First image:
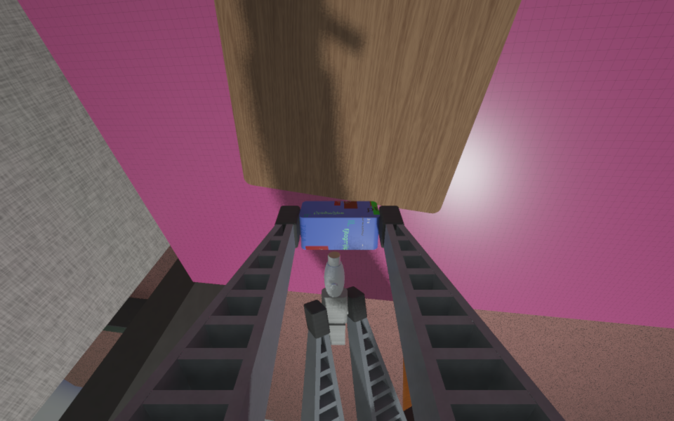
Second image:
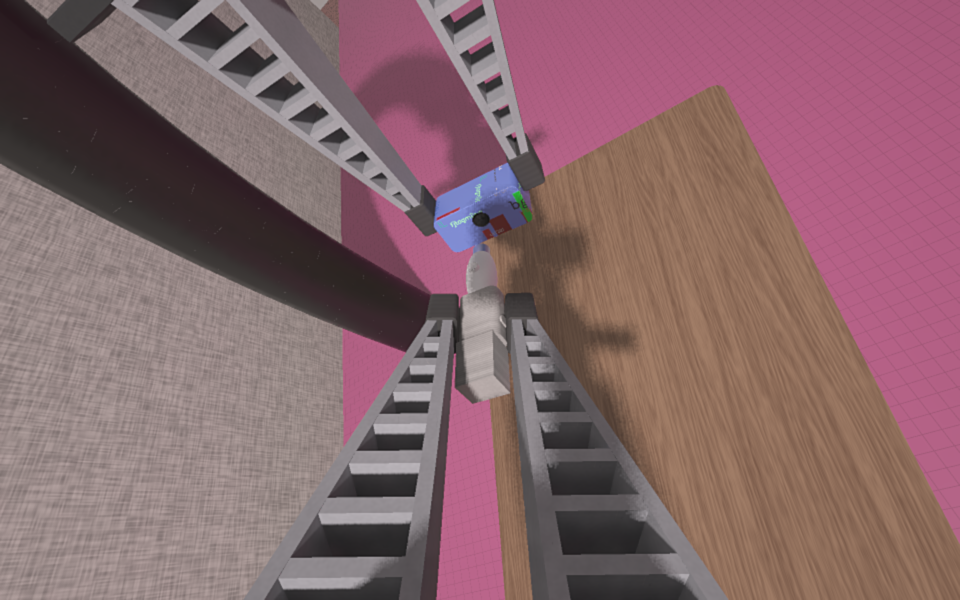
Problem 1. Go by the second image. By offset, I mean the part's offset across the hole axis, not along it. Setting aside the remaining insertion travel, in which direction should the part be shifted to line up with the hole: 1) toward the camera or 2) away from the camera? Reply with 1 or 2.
1
